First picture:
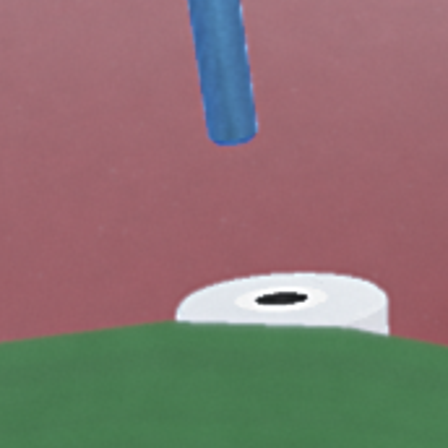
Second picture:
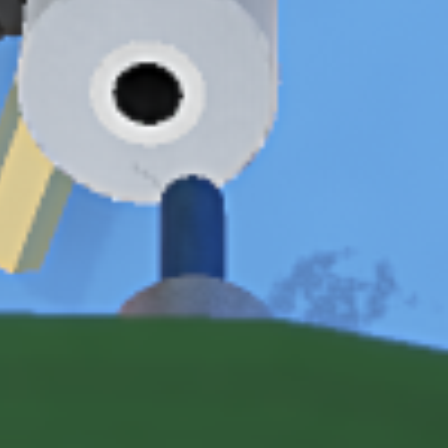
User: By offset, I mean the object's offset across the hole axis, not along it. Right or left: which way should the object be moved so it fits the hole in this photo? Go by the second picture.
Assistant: left
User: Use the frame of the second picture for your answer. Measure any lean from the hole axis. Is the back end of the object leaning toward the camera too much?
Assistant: Yes
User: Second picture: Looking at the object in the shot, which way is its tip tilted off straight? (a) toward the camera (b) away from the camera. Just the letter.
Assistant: b
